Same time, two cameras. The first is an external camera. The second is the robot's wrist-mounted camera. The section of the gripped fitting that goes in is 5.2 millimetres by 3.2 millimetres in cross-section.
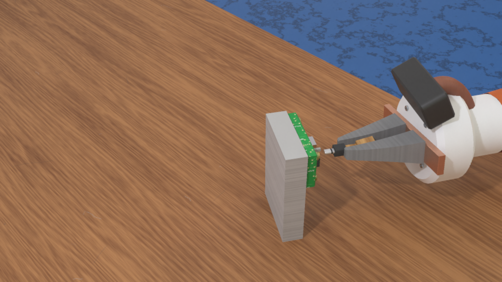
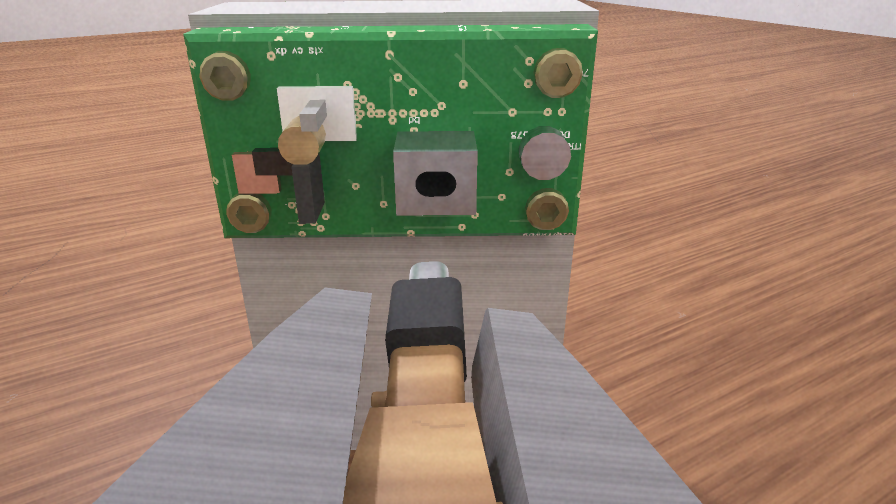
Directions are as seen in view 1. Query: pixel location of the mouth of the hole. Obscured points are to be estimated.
x=314, y=144

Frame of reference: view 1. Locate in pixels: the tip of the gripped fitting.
x=324, y=152

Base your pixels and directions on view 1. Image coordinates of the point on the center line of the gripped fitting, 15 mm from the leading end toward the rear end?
x=341, y=149

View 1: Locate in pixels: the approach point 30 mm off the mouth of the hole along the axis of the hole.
x=348, y=139

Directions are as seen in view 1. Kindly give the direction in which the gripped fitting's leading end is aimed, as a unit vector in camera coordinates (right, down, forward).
[-0.98, 0.14, -0.17]

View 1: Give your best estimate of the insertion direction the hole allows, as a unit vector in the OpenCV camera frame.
[-0.97, 0.14, -0.17]

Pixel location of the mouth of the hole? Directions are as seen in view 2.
x=435, y=184

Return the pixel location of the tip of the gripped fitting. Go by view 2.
x=429, y=271

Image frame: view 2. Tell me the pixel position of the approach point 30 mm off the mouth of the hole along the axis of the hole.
x=434, y=302

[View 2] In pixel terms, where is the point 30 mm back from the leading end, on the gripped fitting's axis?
x=424, y=444

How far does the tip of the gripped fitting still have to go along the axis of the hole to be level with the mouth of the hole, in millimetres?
9 mm

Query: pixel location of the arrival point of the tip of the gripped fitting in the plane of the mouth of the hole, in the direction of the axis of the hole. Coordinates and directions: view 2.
x=430, y=240

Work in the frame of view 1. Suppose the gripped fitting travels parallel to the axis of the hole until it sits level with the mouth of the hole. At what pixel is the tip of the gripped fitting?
x=313, y=153

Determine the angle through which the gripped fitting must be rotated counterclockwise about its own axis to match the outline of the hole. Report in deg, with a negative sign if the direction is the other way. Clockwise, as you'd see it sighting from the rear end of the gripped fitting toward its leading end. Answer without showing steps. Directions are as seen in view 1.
-3.2

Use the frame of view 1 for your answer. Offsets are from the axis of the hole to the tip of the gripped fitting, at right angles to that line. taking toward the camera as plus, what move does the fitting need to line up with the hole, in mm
+5 mm

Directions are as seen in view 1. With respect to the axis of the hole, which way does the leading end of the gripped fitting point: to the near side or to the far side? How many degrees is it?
near side, 0.1 degrees

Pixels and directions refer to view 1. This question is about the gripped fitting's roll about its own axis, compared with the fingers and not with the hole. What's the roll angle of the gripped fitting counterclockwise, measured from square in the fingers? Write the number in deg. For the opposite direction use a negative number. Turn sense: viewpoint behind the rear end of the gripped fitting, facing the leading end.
13.2
